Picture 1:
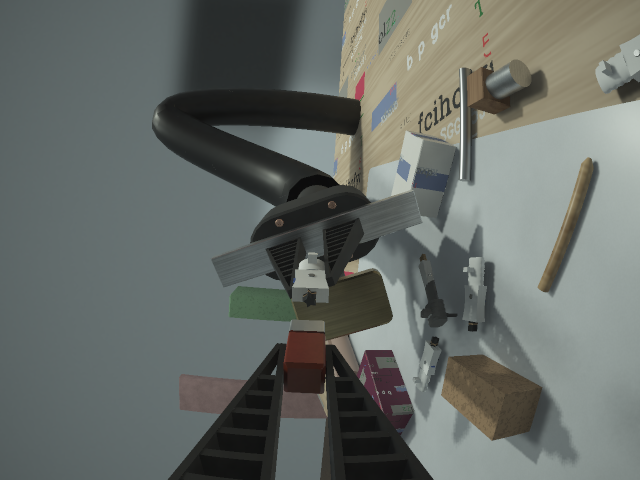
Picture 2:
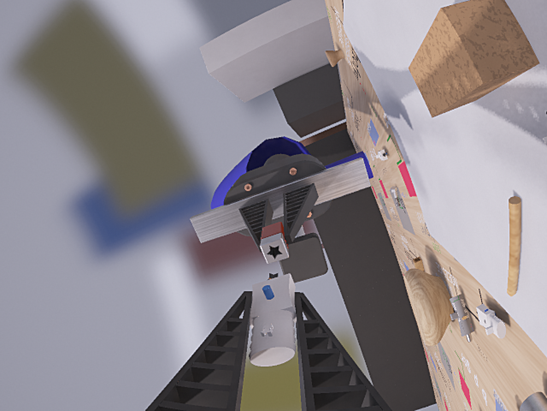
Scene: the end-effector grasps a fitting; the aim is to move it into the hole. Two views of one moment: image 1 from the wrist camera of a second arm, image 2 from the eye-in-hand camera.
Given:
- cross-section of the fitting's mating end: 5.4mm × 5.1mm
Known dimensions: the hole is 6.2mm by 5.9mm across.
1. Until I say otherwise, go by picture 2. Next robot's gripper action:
It's lined up and straight, so push it straight in.
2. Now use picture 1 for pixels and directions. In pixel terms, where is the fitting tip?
(309, 301)
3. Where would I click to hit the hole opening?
(307, 333)
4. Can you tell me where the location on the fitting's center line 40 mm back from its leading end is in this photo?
(312, 265)
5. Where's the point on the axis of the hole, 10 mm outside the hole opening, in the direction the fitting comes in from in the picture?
(308, 318)
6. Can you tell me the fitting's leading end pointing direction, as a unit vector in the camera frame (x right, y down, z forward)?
[-0.01, 0.27, -0.96]
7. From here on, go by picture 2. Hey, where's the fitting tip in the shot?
(273, 277)
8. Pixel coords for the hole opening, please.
(274, 251)
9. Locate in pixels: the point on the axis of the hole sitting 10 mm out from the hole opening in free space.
(274, 261)
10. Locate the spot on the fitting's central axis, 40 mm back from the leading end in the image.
(272, 352)
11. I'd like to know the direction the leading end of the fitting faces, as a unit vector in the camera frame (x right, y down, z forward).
[0.01, -0.28, 0.96]
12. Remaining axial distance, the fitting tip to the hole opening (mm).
23.8 mm
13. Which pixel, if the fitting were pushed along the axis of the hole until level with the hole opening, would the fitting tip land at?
(274, 251)
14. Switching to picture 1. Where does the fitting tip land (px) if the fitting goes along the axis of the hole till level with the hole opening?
(307, 334)
